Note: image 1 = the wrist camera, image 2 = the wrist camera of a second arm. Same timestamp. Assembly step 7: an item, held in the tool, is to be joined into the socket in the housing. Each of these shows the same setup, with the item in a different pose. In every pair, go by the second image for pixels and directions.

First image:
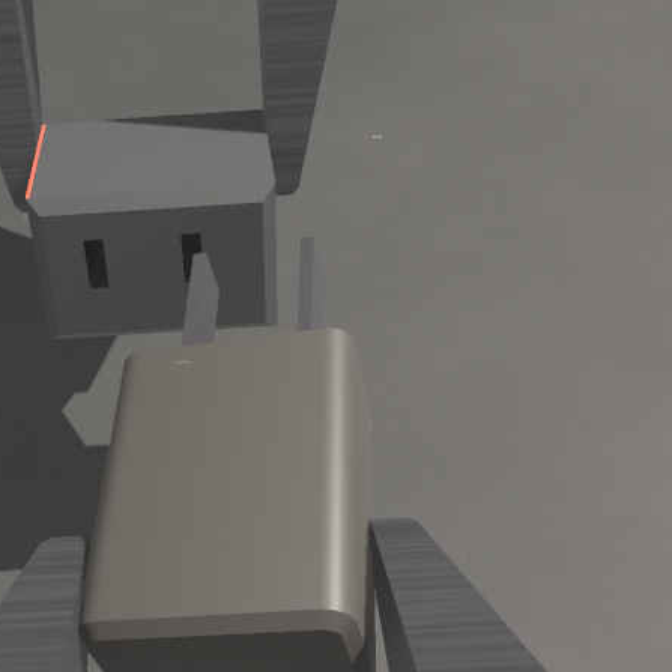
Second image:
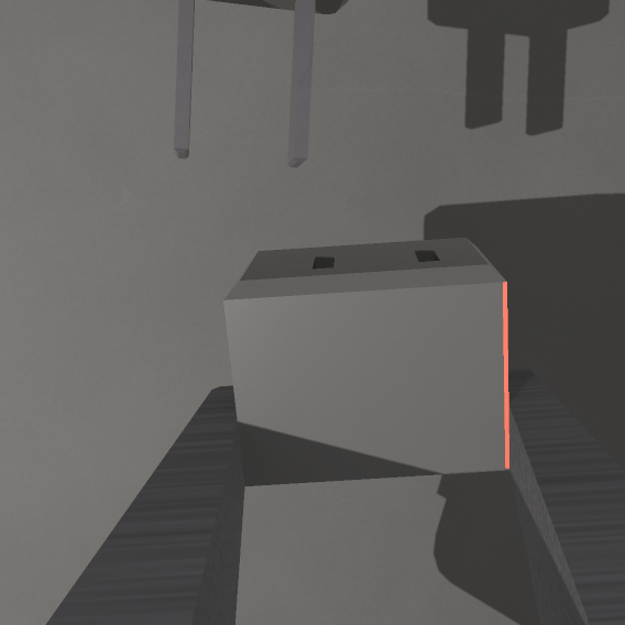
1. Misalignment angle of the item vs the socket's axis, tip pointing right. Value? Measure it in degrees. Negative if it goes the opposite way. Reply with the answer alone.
-7.5
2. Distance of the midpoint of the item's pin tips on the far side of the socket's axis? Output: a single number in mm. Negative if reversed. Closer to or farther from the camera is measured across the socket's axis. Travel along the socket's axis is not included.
-6
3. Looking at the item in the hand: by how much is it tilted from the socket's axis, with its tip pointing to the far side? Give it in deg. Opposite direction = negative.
-11.1
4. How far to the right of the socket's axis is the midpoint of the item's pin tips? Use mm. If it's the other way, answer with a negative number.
-15
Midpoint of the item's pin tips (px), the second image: (240, 160)
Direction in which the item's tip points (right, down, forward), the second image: [-0.05, 1.00, 0.07]

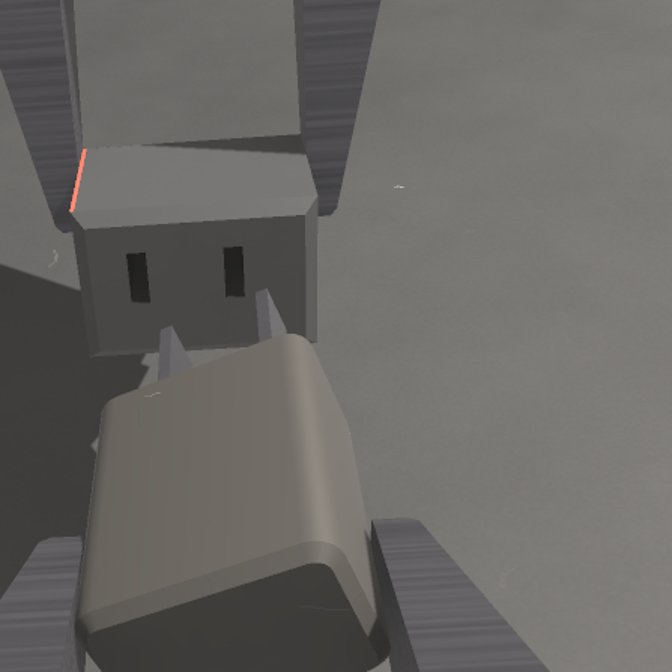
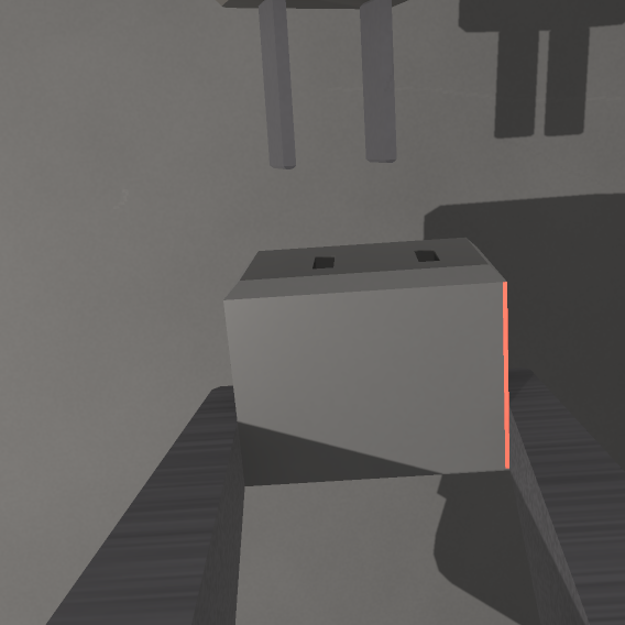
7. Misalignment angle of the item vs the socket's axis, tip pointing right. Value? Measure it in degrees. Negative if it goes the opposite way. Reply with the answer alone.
-1.1
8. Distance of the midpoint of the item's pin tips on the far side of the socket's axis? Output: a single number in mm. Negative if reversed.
2
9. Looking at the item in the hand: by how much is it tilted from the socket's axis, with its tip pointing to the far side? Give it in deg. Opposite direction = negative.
-1.9
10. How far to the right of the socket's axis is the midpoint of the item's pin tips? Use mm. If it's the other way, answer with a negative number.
-4
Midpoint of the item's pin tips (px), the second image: (333, 165)
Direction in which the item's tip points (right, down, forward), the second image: [0.05, 0.97, 0.24]

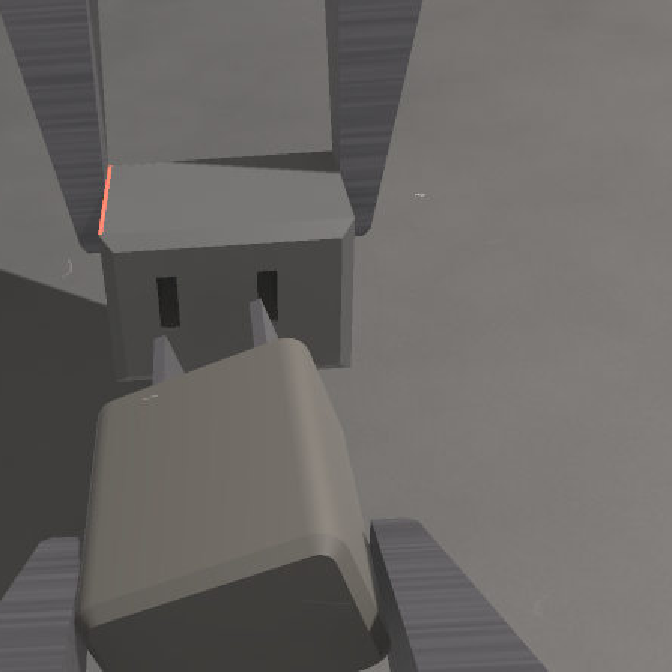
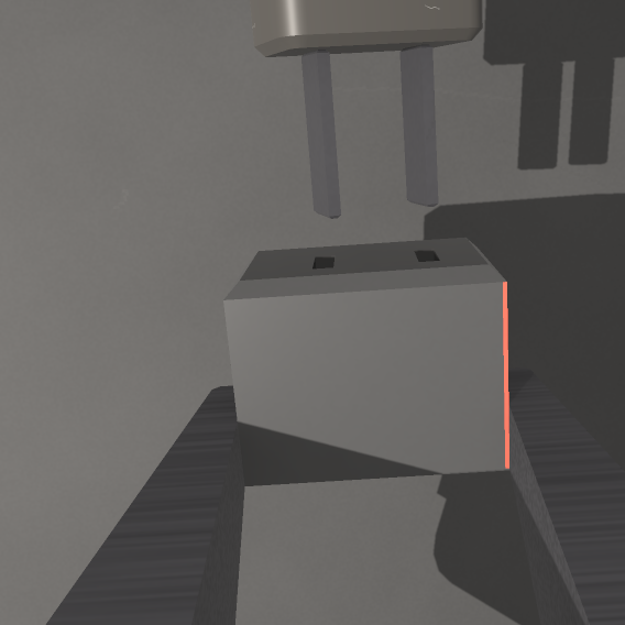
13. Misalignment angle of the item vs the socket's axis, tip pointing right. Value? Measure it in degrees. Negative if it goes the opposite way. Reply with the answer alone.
0.0
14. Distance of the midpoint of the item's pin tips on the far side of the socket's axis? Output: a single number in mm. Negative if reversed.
2
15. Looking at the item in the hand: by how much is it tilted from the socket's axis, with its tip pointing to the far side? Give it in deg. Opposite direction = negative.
0.5
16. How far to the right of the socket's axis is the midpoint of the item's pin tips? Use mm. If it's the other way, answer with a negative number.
0
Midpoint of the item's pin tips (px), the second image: (375, 210)
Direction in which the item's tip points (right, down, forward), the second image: [0.07, 0.96, 0.28]

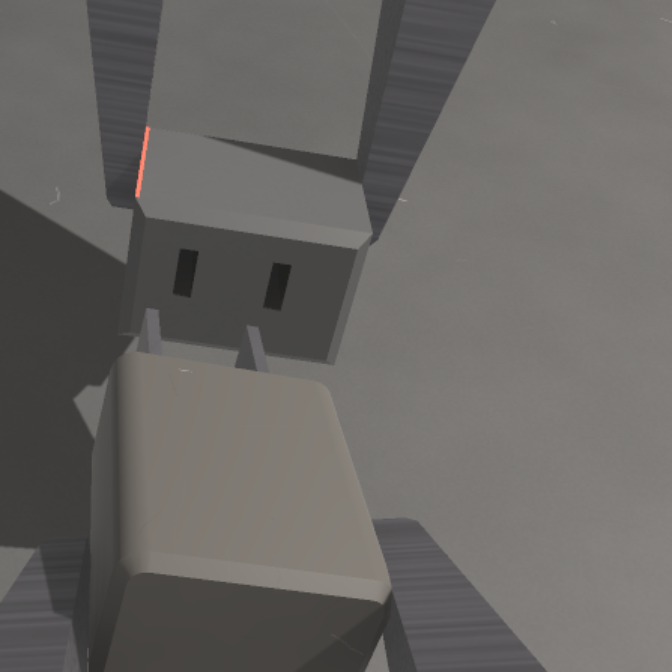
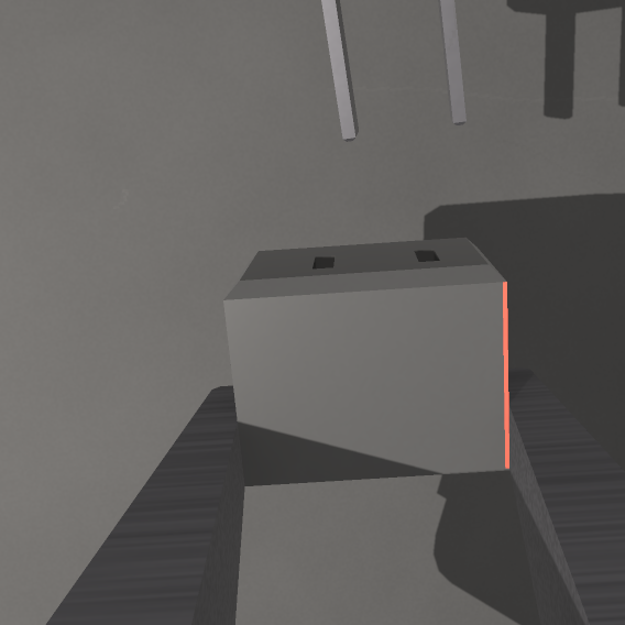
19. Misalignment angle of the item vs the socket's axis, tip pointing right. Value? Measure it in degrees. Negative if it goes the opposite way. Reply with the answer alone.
4.7
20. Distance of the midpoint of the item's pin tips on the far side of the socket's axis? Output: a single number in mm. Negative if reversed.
0
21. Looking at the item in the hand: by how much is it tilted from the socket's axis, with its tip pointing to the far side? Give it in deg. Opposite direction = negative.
4.9
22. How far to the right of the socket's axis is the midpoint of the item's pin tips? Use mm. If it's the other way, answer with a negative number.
4
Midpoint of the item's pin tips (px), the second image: (404, 130)
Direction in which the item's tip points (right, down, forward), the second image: [0.15, 0.93, 0.34]

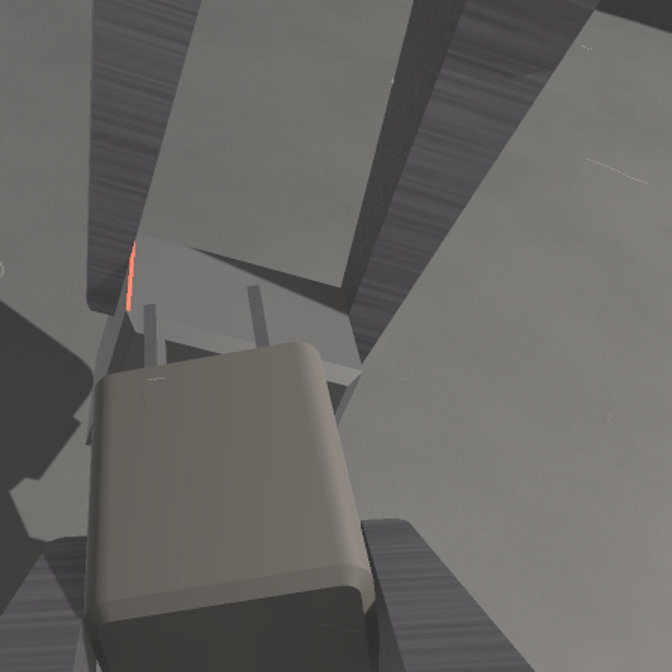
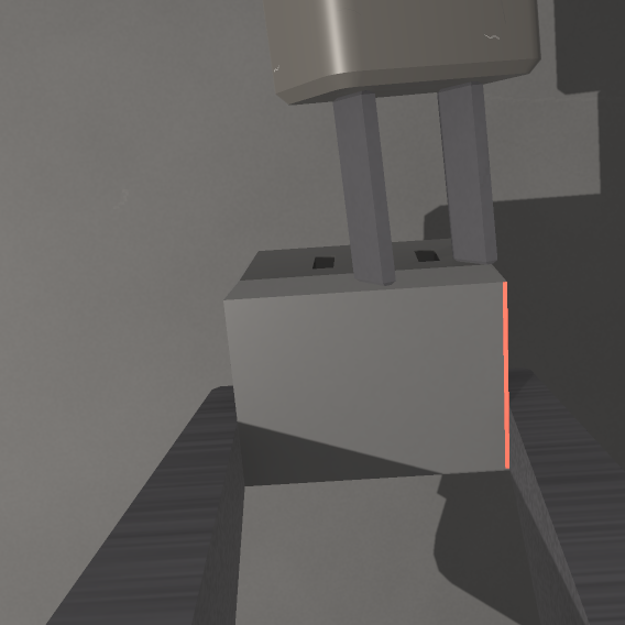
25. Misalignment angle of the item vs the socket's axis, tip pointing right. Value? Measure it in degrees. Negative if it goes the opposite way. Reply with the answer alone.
3.3
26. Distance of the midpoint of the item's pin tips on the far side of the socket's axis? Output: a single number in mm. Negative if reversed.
-12
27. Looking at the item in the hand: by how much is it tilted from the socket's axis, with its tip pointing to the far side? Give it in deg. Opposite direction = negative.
-3.5
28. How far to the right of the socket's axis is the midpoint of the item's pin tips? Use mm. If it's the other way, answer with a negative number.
6
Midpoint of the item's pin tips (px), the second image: (426, 272)
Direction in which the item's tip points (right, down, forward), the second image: [0.12, 0.97, 0.20]
